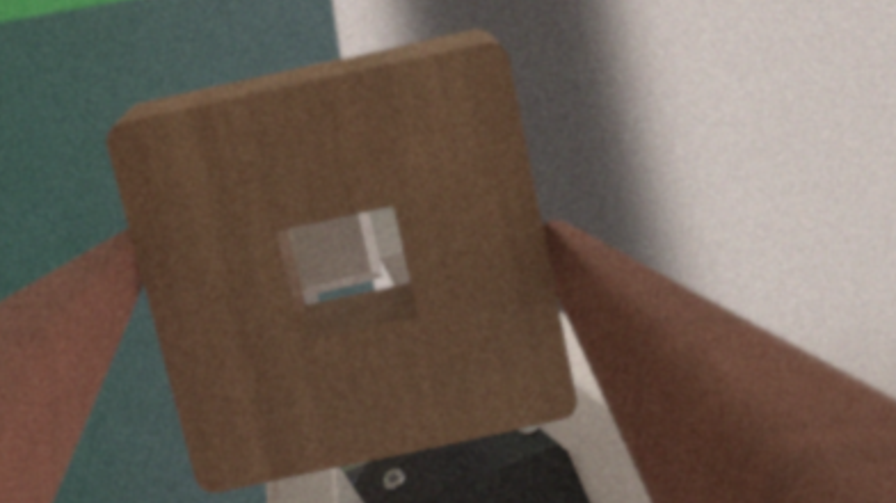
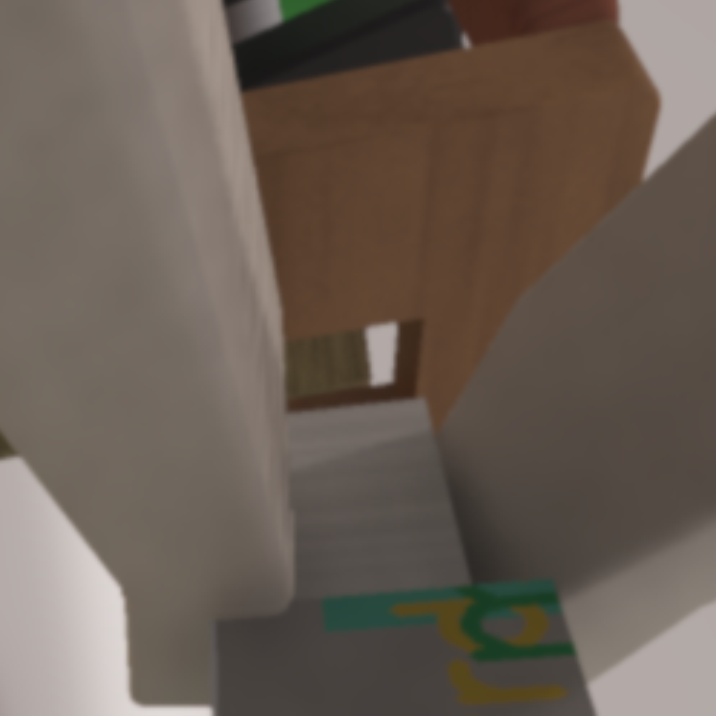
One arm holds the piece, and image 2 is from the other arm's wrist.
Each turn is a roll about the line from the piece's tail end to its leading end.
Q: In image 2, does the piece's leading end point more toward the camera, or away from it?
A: toward
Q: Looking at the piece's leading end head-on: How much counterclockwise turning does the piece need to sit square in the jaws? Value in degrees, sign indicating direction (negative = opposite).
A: 12
